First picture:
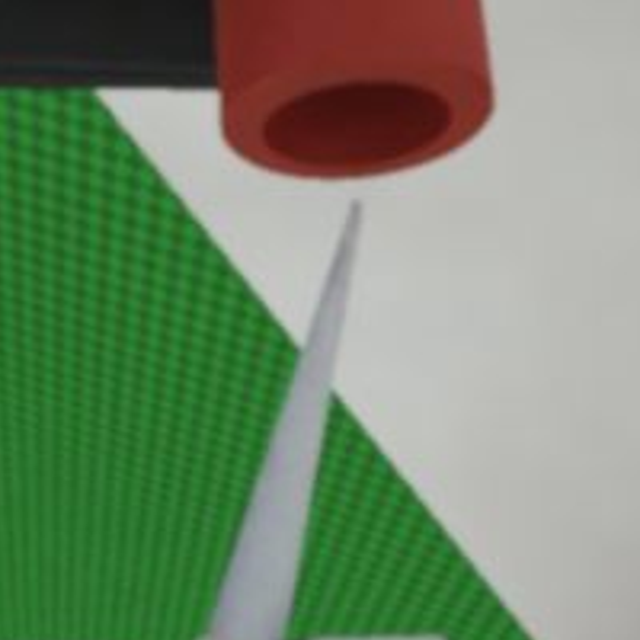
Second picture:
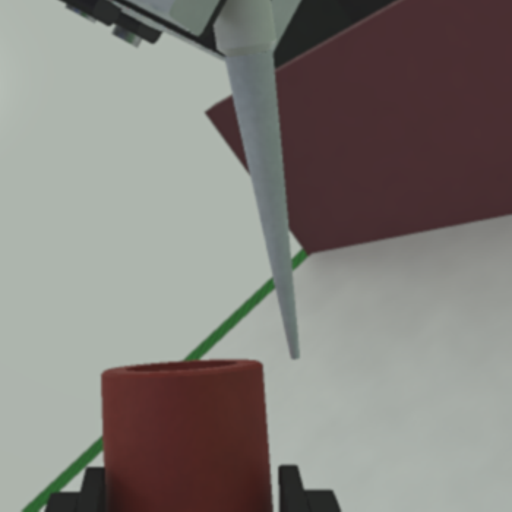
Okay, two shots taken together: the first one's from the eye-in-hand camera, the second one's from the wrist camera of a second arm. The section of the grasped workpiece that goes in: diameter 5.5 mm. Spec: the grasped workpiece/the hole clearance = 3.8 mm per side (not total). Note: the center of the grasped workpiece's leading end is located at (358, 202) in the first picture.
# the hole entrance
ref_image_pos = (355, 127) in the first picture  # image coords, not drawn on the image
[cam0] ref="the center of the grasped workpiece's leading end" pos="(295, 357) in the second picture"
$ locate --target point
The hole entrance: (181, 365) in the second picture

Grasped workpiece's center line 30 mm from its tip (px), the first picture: (263, 566)
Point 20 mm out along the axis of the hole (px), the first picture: (379, 409)
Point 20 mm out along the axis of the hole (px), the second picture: (172, 194)
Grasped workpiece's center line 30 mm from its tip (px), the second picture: (255, 100)
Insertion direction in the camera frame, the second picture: [0.06, 0.97, -0.24]
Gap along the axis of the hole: 0.3 mm
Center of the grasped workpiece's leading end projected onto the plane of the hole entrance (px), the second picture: (295, 360)
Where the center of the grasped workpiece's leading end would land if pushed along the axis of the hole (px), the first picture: (358, 199)

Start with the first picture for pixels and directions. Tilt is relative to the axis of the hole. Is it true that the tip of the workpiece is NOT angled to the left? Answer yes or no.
yes

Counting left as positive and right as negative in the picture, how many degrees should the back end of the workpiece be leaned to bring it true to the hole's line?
-18°

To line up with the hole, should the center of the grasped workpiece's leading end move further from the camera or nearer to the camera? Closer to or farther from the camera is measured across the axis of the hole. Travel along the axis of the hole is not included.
Nearer

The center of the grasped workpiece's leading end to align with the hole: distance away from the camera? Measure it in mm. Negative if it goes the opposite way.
-13.3

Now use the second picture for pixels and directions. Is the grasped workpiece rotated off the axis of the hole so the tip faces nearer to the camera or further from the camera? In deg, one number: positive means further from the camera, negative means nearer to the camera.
17

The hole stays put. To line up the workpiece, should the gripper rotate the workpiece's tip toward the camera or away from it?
Rotate the tip 17° toward the camera.

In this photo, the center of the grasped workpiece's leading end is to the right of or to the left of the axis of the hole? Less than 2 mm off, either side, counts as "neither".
Right

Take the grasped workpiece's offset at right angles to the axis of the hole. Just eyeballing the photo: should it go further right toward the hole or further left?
It should go further left.
